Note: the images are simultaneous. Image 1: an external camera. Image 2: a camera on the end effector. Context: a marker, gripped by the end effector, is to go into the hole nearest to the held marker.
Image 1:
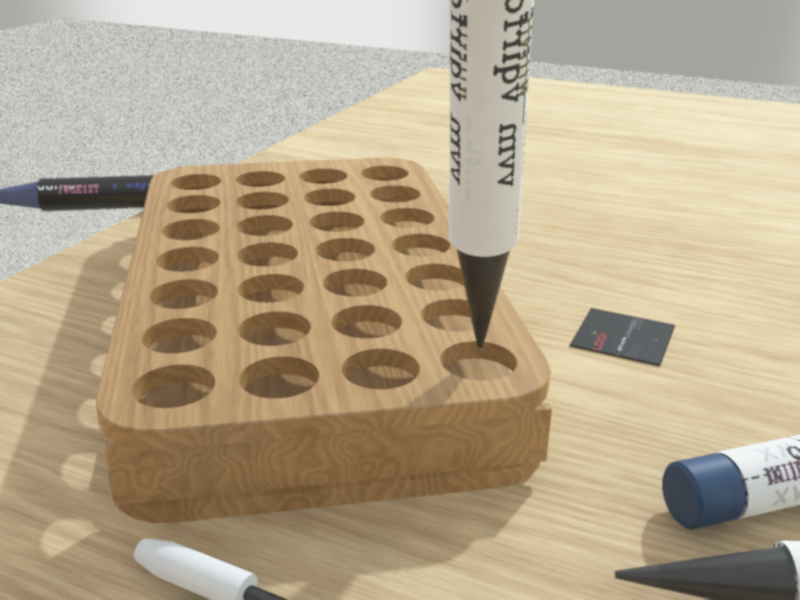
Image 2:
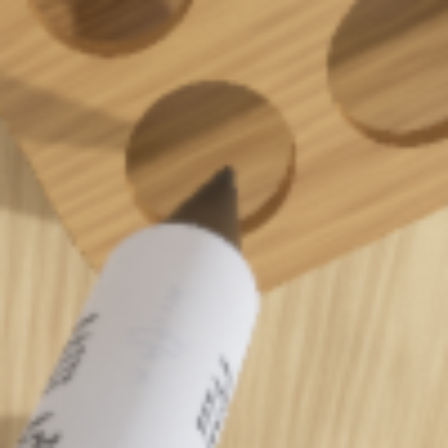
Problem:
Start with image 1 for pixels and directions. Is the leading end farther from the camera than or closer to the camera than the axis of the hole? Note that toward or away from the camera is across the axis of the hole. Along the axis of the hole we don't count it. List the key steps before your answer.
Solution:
Image 1: leading end at (480, 345), hole at (478, 360)
Image 2: leading end at (227, 172), hole at (210, 164)
Let g be the gap along the axis, d the offset away from image 1's camera, and s the offset to the right in image 1
s ≈ 0.2 mm
In image 1 it looks 3.9 mm out along the axis: 0.86 g + 0.51 d = 3.9
In image 2 it looks 1.8 mm across the axis (right is positive): 1.0 d - 0.03 s = 1.8
Solving: g = 3.5 mm, d = 1.8 mm
Answer: farther
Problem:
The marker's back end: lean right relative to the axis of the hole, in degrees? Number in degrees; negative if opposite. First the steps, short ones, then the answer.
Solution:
Leading end at (480, 345)
50 mm back along its center line: (485, 191)
If it were straight, that would be at (490, 172)
The difference has a component of 4.0 px left
At about 4.1 px/mm, that's 4.0 / 4.1 = 1.0 mm
Its back end leans asin(1.0 / 50) = 1° that way, so its leading end points right
Answer: -1
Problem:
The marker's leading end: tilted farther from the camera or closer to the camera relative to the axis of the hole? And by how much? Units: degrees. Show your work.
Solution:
If it were straight, the marker would be seen about 60° from end-on
It's seen about 48° from end-on
Its back end leans 60 - 48 = 12° closer to the camera, so its leading end points farther from the camera
Answer: farther, 12°
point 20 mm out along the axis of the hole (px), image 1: (482, 295)
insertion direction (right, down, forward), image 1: [-0.01, 0.89, 0.45]
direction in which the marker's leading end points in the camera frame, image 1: [0.03, 0.77, 0.63]
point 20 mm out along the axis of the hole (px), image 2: (222, 224)
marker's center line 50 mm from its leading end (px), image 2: (156, 351)
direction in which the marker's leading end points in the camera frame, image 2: [0.22, -0.51, 0.83]
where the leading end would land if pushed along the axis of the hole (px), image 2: (225, 162)
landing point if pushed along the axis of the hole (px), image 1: (479, 356)
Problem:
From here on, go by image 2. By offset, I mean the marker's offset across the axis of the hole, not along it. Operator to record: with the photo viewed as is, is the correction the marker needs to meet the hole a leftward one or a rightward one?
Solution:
Leftward
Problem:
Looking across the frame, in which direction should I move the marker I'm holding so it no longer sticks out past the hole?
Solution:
To the left.
